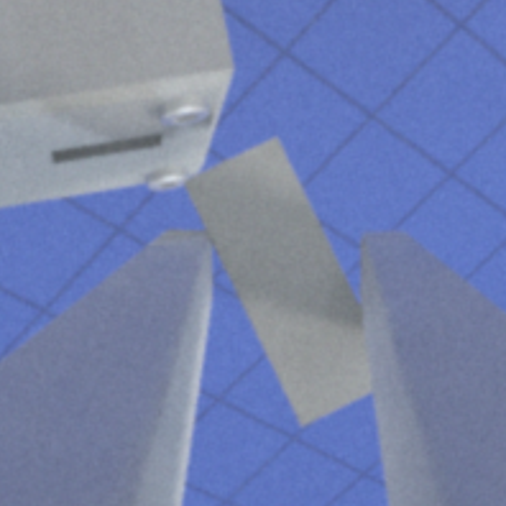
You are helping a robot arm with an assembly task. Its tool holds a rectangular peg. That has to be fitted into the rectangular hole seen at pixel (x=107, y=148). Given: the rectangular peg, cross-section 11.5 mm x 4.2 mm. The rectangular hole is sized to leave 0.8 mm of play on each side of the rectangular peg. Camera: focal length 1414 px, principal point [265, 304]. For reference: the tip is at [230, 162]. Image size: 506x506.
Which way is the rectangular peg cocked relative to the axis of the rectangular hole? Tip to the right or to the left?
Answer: left

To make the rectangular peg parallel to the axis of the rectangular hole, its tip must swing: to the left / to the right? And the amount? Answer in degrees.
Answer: right, 14 degrees

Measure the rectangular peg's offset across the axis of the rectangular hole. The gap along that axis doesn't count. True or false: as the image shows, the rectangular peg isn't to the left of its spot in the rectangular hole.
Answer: True

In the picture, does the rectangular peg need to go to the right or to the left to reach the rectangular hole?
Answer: It needs to go to the left.

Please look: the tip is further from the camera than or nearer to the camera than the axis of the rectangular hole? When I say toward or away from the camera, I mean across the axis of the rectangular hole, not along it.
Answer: nearer

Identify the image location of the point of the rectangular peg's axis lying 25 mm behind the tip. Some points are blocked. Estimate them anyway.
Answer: [328, 363]

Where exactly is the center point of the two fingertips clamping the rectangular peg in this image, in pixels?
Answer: [286, 264]

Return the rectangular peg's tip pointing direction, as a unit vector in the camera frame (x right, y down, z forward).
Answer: [-0.44, -0.90, 0.08]

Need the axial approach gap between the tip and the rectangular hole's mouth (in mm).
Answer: 6.5 mm

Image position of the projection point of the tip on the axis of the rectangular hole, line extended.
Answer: [117, 201]

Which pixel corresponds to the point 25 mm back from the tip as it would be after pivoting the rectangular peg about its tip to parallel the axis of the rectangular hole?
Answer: [275, 381]

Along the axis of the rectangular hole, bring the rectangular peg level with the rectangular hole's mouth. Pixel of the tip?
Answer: [219, 106]
